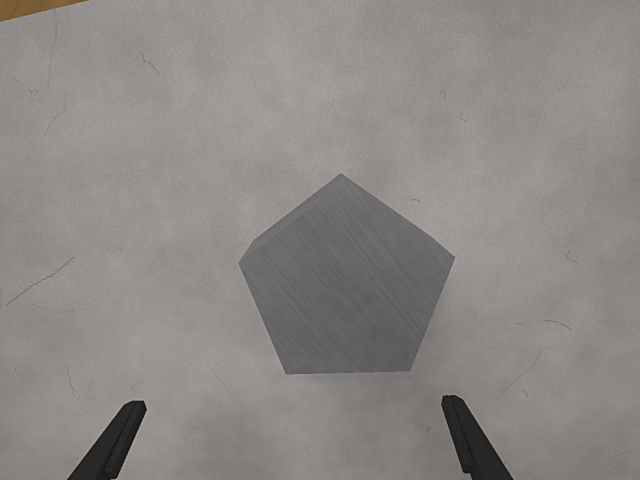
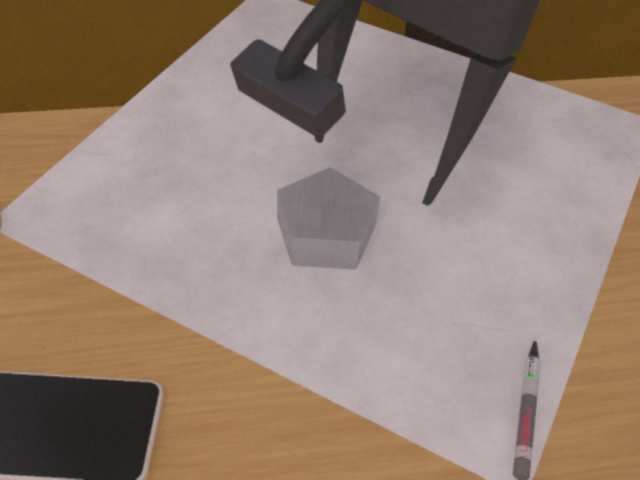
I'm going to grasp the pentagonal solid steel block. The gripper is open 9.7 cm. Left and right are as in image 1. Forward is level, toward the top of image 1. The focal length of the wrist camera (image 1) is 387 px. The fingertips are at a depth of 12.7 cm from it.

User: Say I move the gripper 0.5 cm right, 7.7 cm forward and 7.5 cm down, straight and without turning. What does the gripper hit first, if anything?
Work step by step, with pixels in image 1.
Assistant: Path of the gripper's tip: (293, 401) to (312, 154)
Height above the table: 6.7 cm to -0.9 cm
After 4.6 cm, a finger hits the pentagonal solid steel block at (429, 275).
Answer: The pentagonal solid steel block
